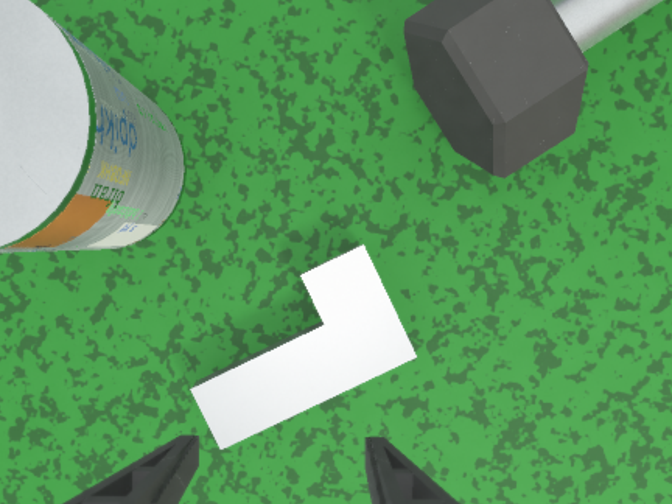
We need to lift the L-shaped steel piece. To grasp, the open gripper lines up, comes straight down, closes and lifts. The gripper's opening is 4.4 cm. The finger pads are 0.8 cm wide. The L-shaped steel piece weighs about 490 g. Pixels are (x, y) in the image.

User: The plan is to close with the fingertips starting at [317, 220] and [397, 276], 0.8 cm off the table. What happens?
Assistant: It slips out as the fingers close.
